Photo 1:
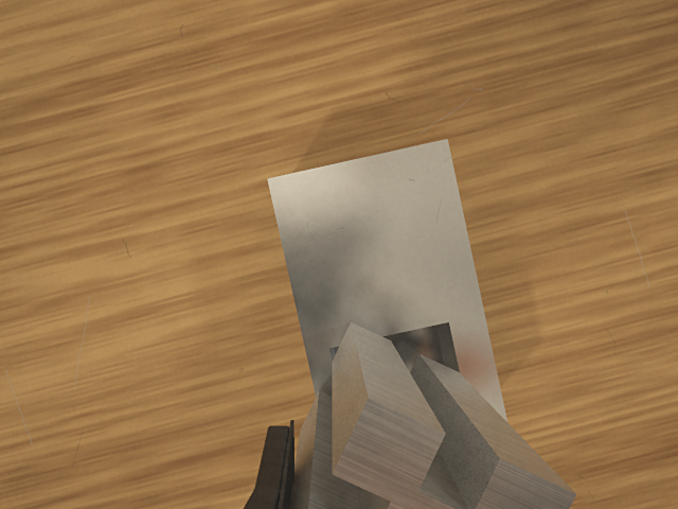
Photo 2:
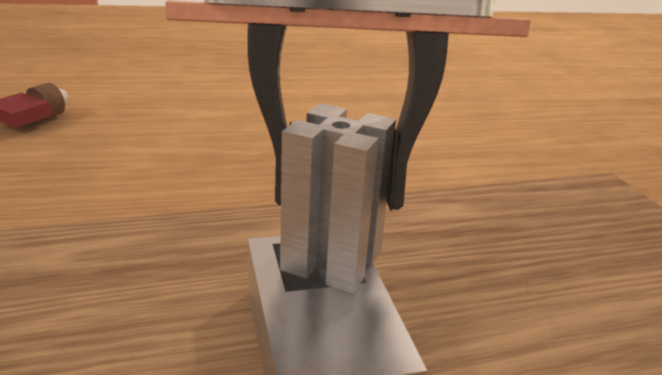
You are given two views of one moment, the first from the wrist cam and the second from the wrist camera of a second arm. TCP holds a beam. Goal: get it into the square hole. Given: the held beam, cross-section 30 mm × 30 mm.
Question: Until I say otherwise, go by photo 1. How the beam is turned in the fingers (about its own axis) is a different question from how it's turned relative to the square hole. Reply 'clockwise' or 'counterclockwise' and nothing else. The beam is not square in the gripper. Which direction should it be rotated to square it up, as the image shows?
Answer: counterclockwise
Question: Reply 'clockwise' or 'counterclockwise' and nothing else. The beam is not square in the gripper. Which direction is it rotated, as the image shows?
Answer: clockwise
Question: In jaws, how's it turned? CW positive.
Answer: +24°
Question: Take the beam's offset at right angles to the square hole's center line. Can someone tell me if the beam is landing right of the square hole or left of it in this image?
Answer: It's landing left of it.
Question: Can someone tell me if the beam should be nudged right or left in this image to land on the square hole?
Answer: It should be nudged right.
